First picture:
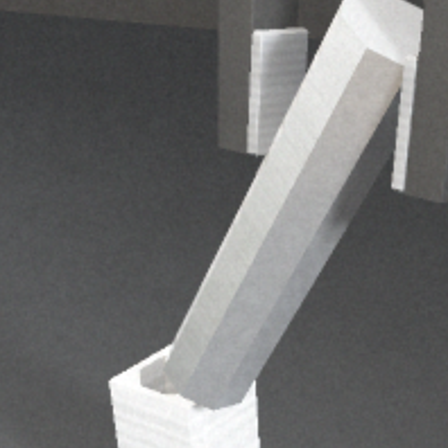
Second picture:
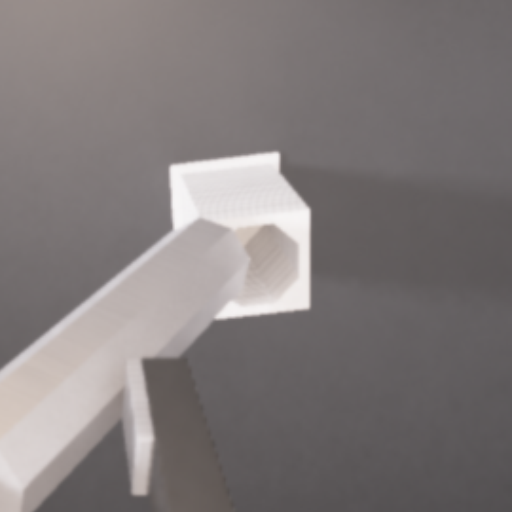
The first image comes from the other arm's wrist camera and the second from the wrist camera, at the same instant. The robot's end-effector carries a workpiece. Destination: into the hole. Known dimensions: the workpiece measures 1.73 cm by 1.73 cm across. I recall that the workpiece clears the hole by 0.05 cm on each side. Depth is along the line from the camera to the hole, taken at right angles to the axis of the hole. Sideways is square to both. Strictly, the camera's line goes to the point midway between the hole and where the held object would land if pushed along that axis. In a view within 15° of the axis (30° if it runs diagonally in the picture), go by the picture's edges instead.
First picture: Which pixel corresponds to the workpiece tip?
(206, 374)
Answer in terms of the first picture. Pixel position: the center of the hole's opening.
(182, 373)
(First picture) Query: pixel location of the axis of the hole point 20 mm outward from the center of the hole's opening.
(173, 286)
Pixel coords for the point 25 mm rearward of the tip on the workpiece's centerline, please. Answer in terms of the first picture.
(251, 291)
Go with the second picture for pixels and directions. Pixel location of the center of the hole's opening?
(256, 266)
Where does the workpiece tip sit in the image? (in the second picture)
(206, 260)
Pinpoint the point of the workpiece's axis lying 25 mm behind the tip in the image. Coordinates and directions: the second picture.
(153, 309)
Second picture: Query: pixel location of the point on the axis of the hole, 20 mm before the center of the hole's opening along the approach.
(277, 303)
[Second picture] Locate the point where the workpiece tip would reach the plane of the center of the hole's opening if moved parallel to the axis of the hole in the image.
(203, 251)
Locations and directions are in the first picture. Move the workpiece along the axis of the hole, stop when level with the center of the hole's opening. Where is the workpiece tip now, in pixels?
(207, 395)
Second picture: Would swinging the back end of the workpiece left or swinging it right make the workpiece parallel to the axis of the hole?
right
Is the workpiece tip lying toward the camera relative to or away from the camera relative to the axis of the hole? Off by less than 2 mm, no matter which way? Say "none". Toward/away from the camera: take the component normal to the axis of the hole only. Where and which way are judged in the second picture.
toward
